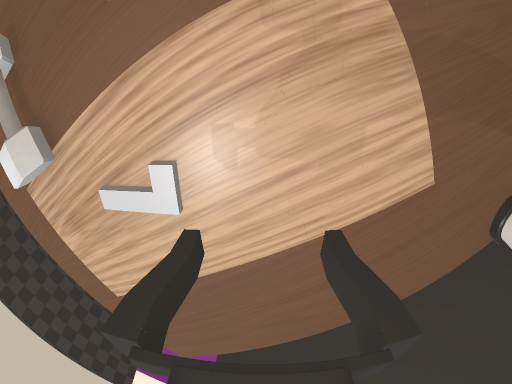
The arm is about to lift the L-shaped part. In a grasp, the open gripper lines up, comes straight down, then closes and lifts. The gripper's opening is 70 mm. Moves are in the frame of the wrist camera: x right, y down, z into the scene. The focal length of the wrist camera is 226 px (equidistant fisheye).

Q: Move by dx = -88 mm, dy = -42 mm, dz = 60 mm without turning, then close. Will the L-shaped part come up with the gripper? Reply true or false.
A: false

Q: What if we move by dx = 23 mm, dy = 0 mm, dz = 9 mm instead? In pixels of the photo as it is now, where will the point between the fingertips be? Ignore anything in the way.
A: (299, 240)

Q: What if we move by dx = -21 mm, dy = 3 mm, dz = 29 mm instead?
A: (230, 237)

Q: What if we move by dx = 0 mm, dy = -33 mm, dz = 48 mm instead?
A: (260, 187)

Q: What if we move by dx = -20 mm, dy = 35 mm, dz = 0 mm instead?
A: (229, 297)
